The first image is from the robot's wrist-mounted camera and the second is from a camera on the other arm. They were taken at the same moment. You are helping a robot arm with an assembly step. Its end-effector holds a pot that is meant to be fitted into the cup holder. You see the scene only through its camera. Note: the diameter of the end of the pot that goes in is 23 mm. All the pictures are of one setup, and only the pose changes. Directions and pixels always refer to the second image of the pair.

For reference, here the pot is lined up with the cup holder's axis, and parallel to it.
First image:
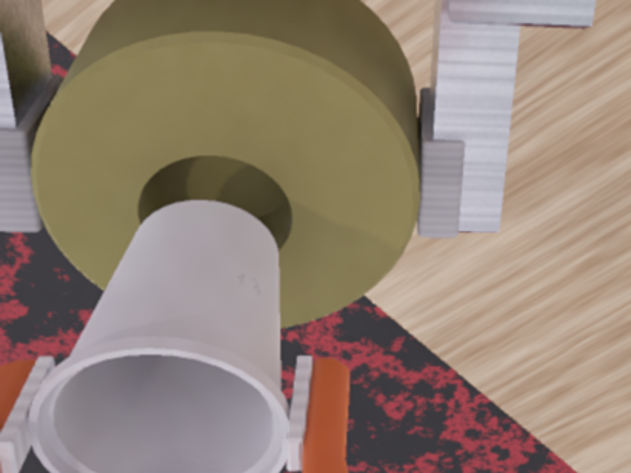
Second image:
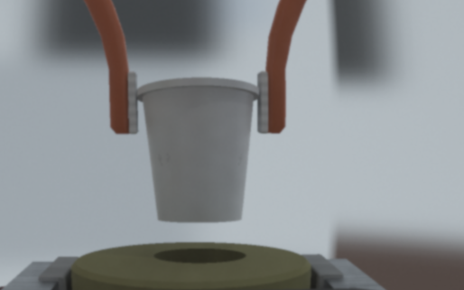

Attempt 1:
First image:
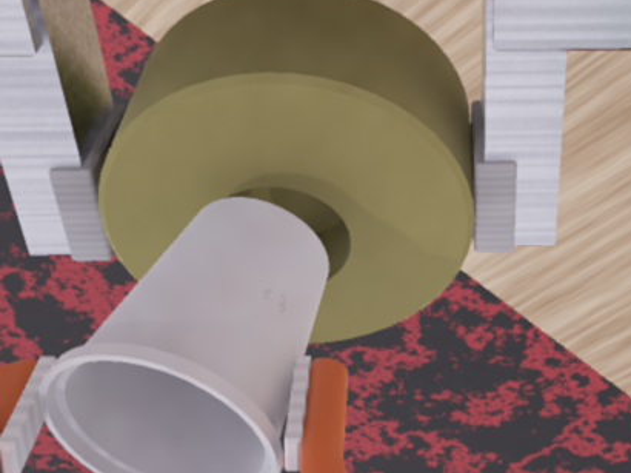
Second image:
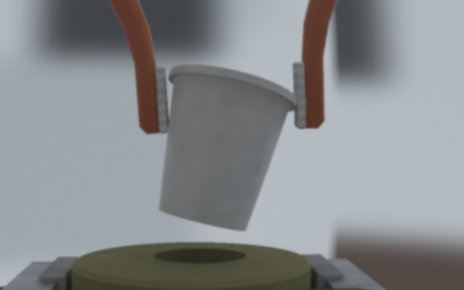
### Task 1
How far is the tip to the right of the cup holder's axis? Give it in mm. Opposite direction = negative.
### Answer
0.7

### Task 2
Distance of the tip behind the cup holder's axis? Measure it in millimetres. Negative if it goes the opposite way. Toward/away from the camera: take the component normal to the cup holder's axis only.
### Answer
-8.4

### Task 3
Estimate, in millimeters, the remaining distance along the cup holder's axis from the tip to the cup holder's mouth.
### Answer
10.5 mm

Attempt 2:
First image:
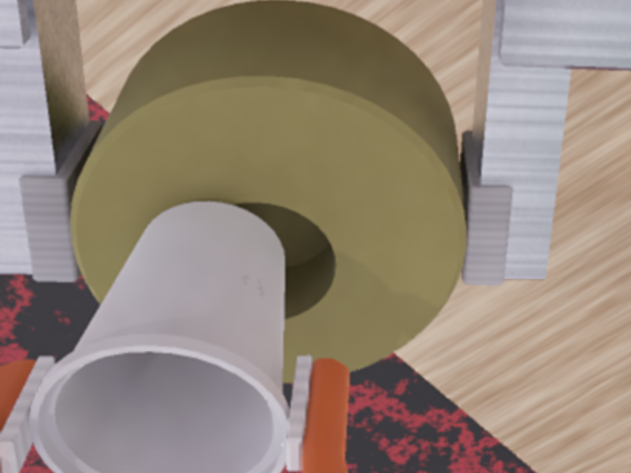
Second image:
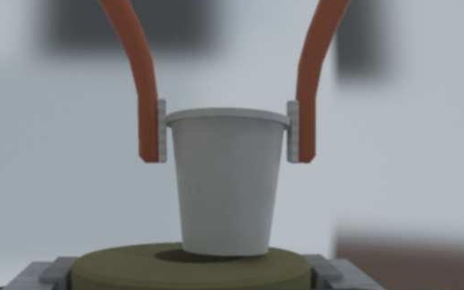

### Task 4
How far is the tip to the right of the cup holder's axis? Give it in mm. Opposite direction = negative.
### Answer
7.0

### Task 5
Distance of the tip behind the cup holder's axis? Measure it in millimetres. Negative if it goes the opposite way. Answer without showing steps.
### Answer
-2.4

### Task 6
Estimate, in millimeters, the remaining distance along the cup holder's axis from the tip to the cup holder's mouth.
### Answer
1.8 mm

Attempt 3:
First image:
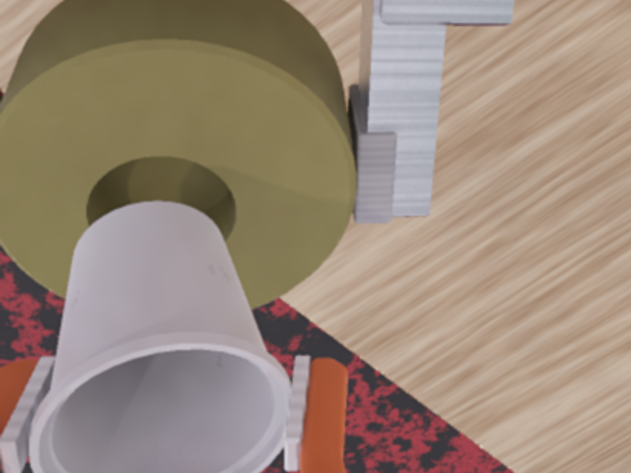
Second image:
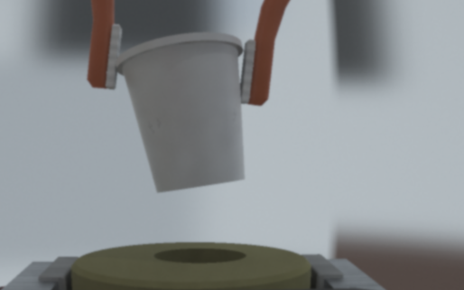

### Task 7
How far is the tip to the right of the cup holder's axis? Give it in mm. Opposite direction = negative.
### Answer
0.4

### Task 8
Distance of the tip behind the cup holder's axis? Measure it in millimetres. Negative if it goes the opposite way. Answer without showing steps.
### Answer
-6.6

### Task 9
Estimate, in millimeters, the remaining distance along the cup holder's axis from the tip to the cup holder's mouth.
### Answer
19.1 mm

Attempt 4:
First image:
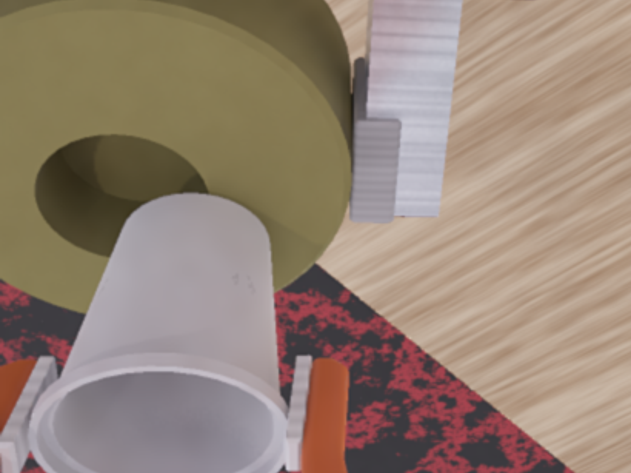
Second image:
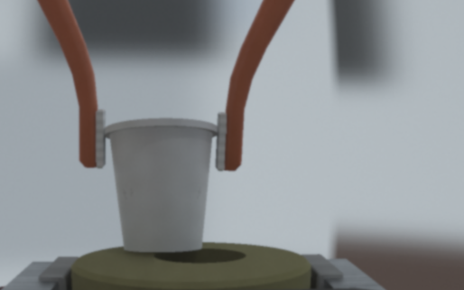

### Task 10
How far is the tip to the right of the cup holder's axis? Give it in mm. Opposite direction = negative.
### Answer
-10.5

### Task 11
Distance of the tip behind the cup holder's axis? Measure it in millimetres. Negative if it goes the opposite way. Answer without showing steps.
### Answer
8.6

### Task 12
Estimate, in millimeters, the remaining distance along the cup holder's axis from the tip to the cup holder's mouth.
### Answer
0.7 mm

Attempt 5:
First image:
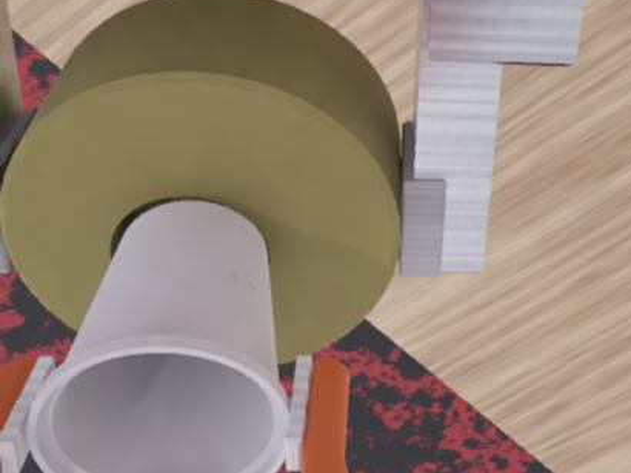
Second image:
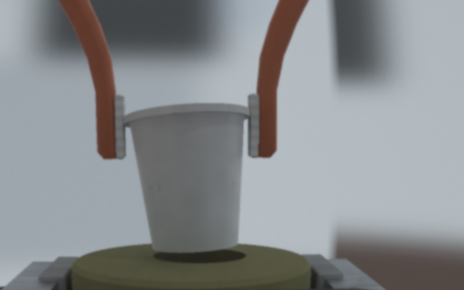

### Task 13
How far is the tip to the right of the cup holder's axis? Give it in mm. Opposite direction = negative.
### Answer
-1.2

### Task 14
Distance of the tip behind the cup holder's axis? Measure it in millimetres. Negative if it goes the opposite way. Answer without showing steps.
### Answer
-3.0

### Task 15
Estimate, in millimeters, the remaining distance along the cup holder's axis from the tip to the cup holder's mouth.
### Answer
3.1 mm
